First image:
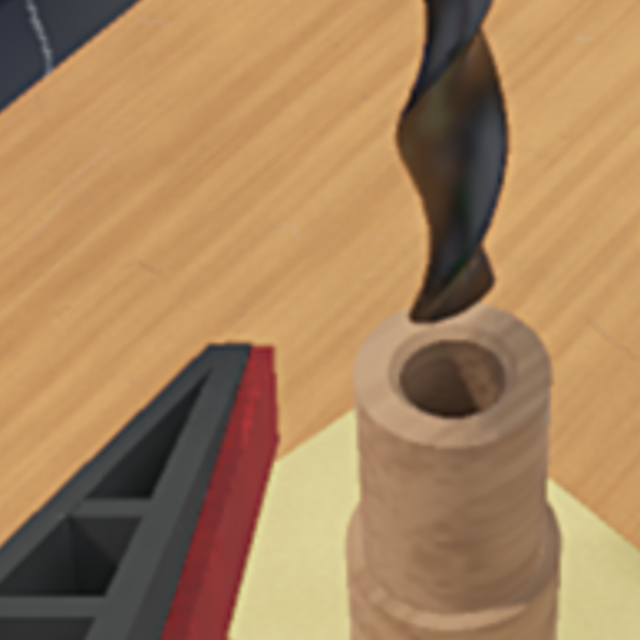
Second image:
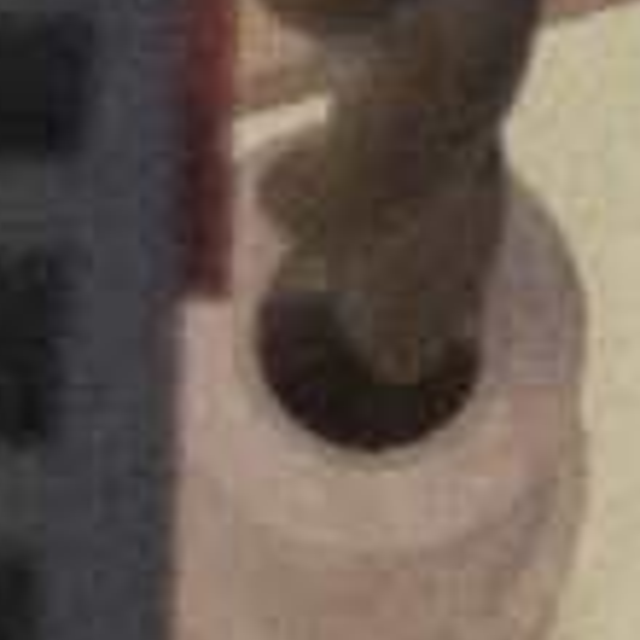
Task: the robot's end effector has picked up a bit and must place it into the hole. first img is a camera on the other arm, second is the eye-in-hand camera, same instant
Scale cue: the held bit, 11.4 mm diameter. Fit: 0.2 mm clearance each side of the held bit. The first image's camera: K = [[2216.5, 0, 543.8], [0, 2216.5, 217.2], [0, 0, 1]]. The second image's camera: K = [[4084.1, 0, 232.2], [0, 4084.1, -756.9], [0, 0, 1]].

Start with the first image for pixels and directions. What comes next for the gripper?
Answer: It's lined up and straight, so push it straight in.
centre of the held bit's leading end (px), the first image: (452, 297)
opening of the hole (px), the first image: (453, 371)
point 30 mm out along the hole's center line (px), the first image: (452, 167)
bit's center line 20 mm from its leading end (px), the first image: (451, 156)
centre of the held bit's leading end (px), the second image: (376, 266)
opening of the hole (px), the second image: (371, 327)
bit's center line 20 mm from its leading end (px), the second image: (385, 140)
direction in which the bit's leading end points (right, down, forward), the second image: [0.01, 0.49, 0.87]
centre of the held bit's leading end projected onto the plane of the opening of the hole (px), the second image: (371, 328)
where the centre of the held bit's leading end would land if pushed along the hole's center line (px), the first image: (452, 371)

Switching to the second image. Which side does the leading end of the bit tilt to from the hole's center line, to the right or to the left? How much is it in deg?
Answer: 0.0 degrees
